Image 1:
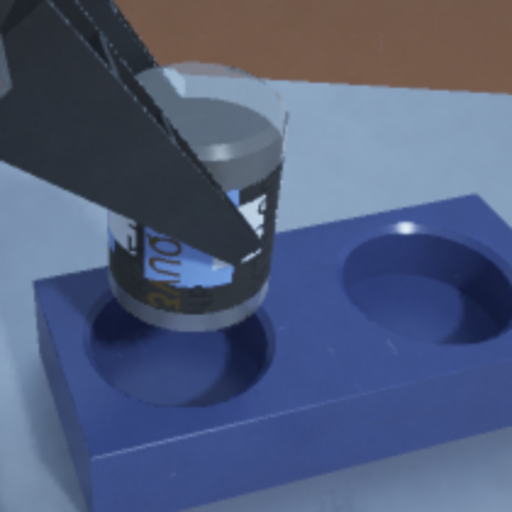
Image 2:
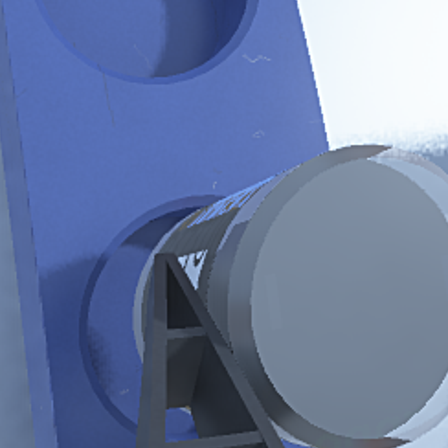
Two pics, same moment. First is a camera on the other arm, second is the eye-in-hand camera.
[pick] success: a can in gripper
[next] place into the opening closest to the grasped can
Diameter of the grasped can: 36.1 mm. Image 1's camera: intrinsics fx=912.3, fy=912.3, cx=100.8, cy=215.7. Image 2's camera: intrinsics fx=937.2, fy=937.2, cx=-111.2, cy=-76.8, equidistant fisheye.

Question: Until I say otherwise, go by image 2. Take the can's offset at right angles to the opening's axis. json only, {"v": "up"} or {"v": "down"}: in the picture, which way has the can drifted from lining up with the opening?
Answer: {"v": "up"}
